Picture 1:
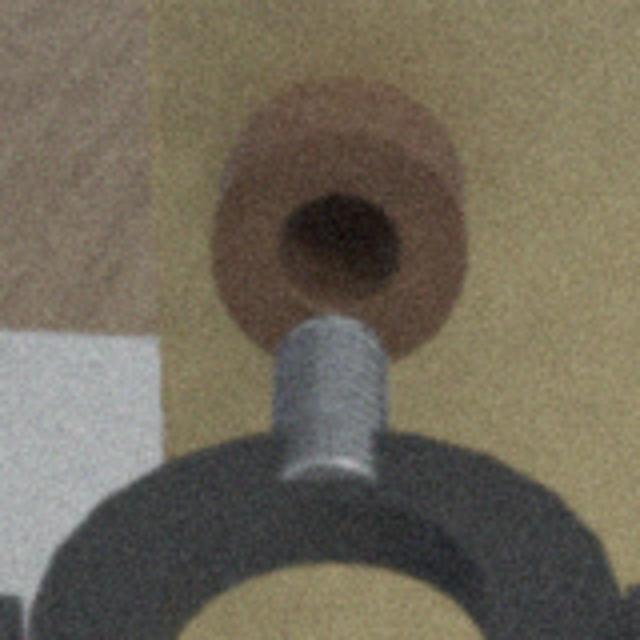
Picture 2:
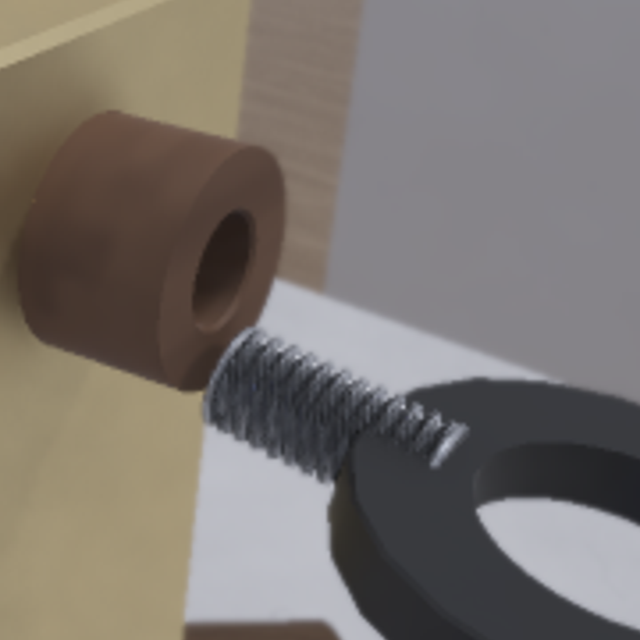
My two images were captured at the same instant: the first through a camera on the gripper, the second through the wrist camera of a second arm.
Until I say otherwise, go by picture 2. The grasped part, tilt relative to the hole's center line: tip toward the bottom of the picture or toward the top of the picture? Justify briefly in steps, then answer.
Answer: Tip at (228, 374)
20 mm back along its center line: (503, 509)
If it were straight, that would be at (513, 469)
The difference has a component of 42.2 px toward the bottom of the picture
At about 15.69 px/mm, that's 42.2 / 15.69 = 2.7 mm
Its rear end leans asin(2.7 / 20) = 8° that way, so its tip points toward the top of the picture
So: Up
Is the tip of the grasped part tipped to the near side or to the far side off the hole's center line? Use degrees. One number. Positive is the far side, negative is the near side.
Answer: -6
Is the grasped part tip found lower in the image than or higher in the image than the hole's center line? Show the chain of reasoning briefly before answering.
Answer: Tip at (228, 374), hole at (225, 271)
Gap along the axis ≈ 1.3 mm
Pushed straight in, it lands at (211, 368)
Its miss has a component of 97.4 px toward the bottom of the picture
Scale that way ≈ 14.37 px/mm
Offset = 97.4 / 14.37 = 6.8 mm
So: Lower
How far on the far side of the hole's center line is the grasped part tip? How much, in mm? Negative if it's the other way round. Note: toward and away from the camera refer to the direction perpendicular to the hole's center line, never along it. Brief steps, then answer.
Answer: Picture 2: tip at (228, 374), hole at (225, 271)
Picture 1: tip at (331, 363), hole at (338, 253)
Let g be the gap along the axis, d the offset away from picture 2's camera, and s the offset downward in picture 2
s ≈ 6.8 mm
In picture 2 it looks 2.3 mm out along the axis: 0.92 g + 0.4 d - 0.01 s = 2.3
In picture 1 it looks 0.2 mm across the axis (right is positive): 0.93 d - 0.38 s = 0.2
Solving: g = 1.3 mm, d = 3.0 mm
So: 3.0
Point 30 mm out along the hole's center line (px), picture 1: (320, 462)
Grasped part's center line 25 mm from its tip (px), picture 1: (328, 612)
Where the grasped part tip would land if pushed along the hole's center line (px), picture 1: (332, 354)
